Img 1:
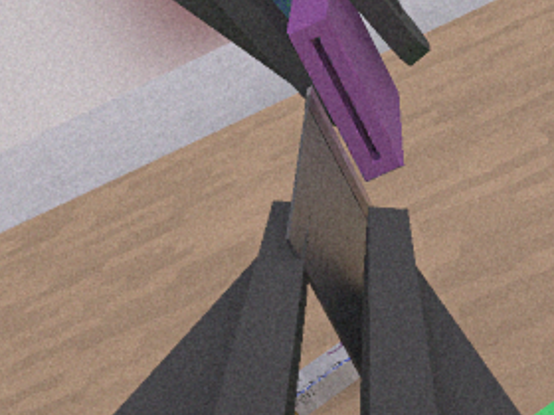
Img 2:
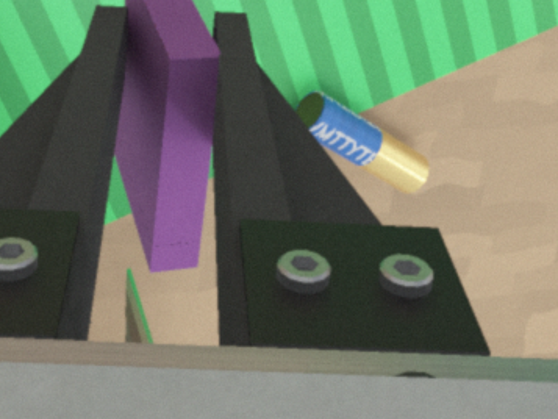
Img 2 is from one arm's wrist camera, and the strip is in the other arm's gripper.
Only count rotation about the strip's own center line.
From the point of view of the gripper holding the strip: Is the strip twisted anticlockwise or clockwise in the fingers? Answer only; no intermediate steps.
Anticlockwise

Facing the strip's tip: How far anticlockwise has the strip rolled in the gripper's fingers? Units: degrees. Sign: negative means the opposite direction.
-29

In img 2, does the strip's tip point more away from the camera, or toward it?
Toward

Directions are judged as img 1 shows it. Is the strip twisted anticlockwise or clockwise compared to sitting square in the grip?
Anticlockwise
